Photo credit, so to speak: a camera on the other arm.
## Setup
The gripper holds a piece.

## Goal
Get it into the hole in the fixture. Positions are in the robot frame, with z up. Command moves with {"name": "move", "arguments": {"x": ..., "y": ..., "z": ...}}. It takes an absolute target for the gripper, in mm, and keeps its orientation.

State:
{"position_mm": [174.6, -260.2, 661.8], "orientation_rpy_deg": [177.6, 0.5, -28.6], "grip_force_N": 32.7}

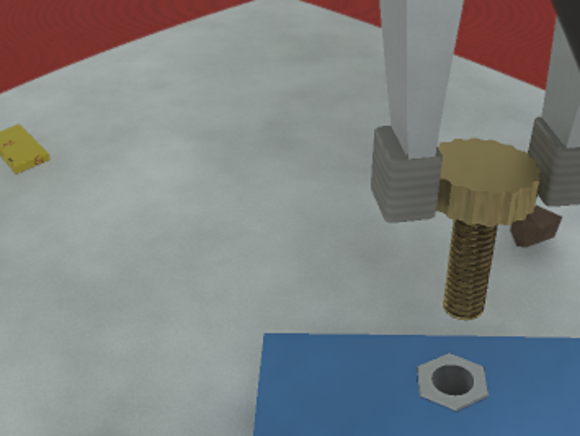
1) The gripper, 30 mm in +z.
{"name": "move", "arguments": {"x": 174.6, "y": -260.2, "z": 691.8}}
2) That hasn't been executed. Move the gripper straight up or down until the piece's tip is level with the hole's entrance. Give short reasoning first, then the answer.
Now at [174.6, -260.2, 661.8]
Move by [0.0, 0.0, -23.6]
x: 174.6 + 0.0 = 174.6
y: -260.2 + 0.0 = -260.2
z: 661.8 - 23.6 = 638.2
Answer: {"name": "move", "arguments": {"x": 174.6, "y": -260.2, "z": 638.2}}
